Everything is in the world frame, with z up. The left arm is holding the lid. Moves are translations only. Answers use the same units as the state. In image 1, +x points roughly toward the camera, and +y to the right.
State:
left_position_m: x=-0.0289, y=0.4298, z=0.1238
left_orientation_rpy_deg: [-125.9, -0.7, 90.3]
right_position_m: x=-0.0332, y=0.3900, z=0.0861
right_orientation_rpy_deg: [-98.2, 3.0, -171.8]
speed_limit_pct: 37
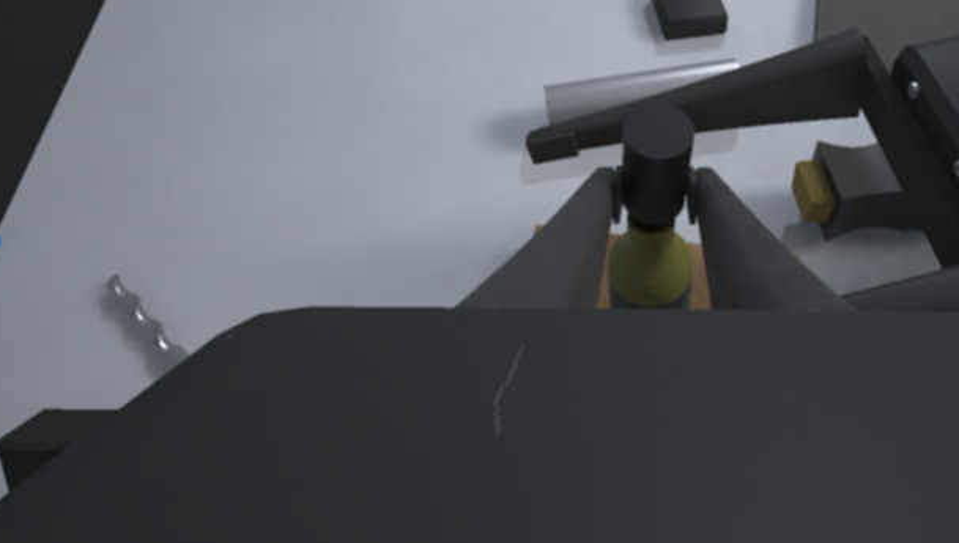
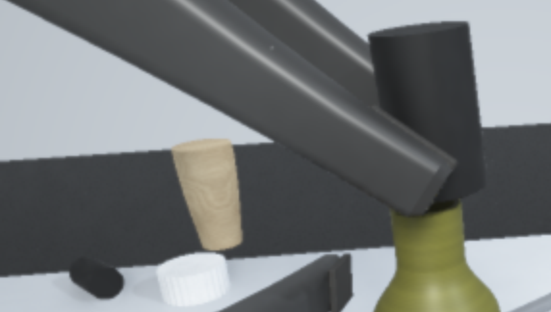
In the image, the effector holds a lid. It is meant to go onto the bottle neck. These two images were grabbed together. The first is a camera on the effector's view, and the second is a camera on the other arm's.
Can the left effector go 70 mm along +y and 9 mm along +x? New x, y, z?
x=-0.0199, y=0.4998, z=0.1238

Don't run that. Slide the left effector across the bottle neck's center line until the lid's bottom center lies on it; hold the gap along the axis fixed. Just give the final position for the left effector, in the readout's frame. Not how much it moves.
x=-0.0253, y=0.4292, z=0.1238

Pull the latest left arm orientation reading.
[-125.9, -0.7, 90.3]
